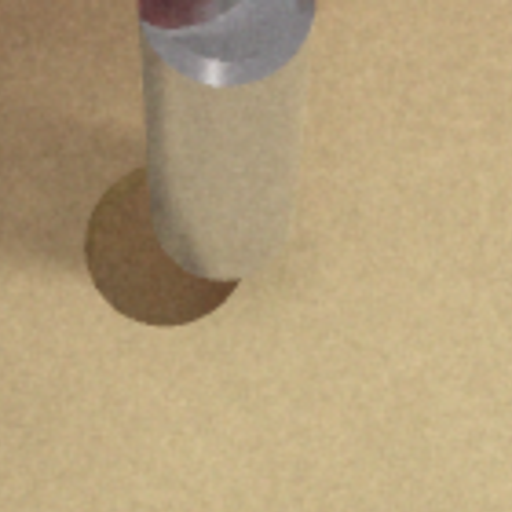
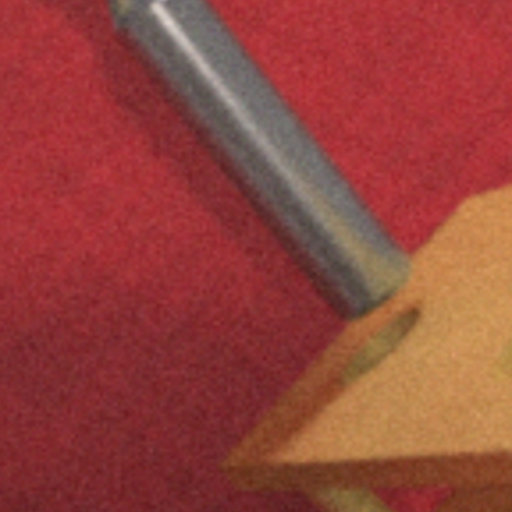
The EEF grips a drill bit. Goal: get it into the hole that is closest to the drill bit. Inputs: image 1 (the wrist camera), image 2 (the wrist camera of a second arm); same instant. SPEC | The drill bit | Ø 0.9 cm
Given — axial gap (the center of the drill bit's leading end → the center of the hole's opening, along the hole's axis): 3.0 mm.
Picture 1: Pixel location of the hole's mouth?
[167, 244]
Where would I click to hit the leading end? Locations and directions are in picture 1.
[223, 213]
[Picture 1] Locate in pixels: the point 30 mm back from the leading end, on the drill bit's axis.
[226, 34]
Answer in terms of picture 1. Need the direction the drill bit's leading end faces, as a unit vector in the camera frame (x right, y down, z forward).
[0.00, 0.03, 1.00]
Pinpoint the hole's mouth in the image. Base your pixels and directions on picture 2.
[379, 346]
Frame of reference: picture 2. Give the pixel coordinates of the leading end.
[381, 297]
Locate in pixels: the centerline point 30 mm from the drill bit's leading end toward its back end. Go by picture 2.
[185, 47]
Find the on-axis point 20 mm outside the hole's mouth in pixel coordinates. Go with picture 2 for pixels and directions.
[234, 195]
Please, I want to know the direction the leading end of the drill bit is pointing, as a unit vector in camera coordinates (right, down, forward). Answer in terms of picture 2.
[0.58, 0.78, 0.23]
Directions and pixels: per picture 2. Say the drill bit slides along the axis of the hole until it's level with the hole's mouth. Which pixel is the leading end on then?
[402, 319]
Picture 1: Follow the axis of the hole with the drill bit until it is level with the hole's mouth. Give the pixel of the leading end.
[227, 227]
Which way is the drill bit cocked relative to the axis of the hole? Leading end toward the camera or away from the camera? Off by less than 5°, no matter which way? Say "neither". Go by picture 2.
neither
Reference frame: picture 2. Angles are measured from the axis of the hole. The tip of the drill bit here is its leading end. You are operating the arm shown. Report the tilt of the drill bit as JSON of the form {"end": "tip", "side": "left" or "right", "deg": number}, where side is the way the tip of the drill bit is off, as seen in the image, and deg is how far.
{"end": "tip", "side": "left", "deg": 5}
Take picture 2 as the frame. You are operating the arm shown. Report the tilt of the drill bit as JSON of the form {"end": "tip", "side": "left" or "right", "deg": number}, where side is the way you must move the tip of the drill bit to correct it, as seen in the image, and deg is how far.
{"end": "tip", "side": "right", "deg": 5}
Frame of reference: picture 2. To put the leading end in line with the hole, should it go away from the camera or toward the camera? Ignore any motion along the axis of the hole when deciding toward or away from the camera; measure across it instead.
Toward
